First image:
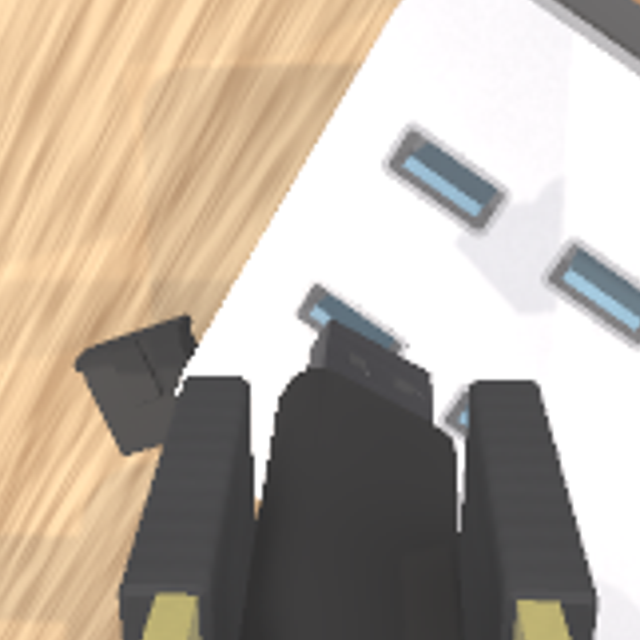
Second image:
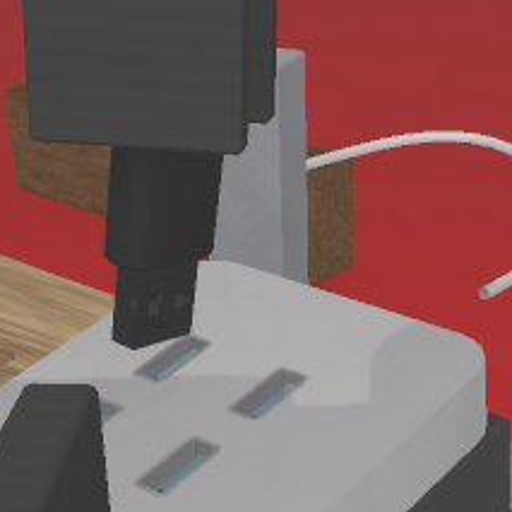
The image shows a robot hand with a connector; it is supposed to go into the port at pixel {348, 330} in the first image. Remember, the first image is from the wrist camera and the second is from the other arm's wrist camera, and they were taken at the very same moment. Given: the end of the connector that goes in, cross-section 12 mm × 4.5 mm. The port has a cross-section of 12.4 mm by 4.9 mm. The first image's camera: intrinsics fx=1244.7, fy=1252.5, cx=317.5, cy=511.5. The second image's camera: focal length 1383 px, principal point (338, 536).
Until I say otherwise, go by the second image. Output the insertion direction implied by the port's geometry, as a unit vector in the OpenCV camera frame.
[0.09, 0.76, 0.65]
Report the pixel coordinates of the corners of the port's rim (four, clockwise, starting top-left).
(137, 483), (193, 438), (217, 448), (161, 493)
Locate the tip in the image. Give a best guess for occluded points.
(151, 337)
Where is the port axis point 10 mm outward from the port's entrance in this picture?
(166, 409)
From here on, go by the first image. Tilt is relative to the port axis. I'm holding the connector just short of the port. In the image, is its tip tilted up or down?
Up
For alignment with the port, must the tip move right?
no
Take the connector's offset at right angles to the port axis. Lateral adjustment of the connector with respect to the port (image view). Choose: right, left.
Left
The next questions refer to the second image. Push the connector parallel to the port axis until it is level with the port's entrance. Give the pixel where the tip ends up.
(172, 436)
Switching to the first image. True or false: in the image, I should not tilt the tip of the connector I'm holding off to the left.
True
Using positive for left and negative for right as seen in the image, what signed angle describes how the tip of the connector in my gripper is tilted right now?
13°
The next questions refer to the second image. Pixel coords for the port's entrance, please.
(178, 465)
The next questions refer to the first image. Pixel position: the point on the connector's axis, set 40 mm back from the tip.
(355, 633)
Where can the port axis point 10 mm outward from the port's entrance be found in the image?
(324, 355)
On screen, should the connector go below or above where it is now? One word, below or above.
below
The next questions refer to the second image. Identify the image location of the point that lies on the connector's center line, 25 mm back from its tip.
(167, 162)
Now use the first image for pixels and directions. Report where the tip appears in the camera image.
(370, 361)
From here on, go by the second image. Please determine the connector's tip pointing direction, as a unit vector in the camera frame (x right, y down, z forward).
[-0.15, 0.86, 0.48]
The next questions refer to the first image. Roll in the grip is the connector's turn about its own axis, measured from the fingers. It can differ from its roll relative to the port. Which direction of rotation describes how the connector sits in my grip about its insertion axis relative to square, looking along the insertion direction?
Clockwise
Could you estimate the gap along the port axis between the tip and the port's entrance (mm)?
18 mm
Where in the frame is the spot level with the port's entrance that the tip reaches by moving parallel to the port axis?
(409, 315)
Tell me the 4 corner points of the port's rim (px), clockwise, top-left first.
(315, 281), (403, 344), (381, 377), (294, 315)
